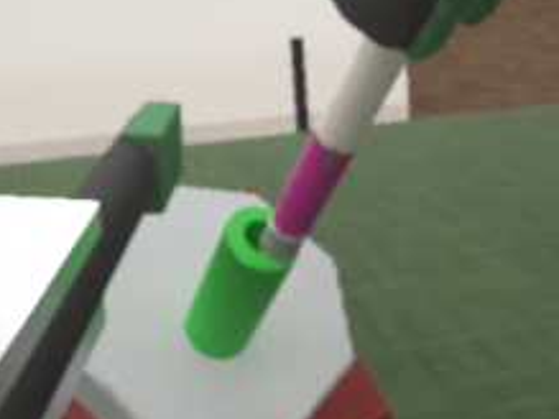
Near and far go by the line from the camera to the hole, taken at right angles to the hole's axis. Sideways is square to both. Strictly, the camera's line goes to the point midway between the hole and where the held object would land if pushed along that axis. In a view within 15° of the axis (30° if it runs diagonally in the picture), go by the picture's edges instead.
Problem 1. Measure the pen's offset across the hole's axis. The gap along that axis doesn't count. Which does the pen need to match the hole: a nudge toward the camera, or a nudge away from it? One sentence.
It needs a nudge away from the camera.
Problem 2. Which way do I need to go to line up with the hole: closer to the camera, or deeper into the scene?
Deeper into the scene.
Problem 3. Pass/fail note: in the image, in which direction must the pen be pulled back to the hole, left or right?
Left
